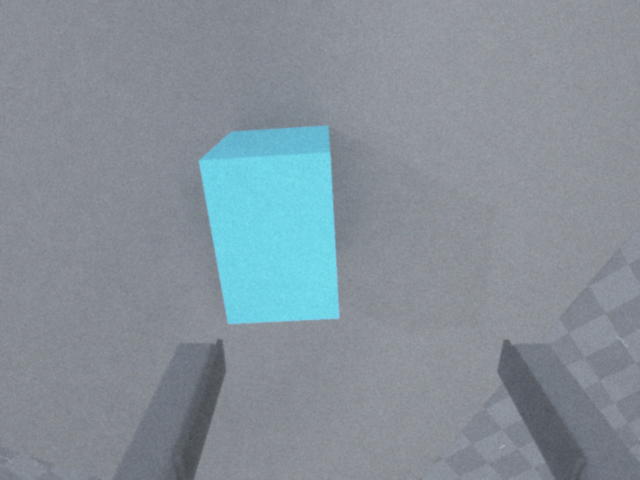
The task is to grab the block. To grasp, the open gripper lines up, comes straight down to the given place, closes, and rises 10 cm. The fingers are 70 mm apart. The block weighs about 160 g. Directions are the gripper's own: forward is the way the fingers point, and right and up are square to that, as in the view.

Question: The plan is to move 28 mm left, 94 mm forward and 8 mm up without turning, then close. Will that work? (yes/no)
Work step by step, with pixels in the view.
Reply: Open fingertips: [203, 204] and [360, 204]
Their height above the table: 25 mm
Way in: clear.
The fingers overlap it by 33 mm from their tips.
Width at the pads: 46 mm
Once gripped, the pads press on it head-on.
Weight: about 160 g
Center of mass: [281, 218], 5 mm horizontally from the middle of where it's gripped
The pads can hold that.
Answer: yes
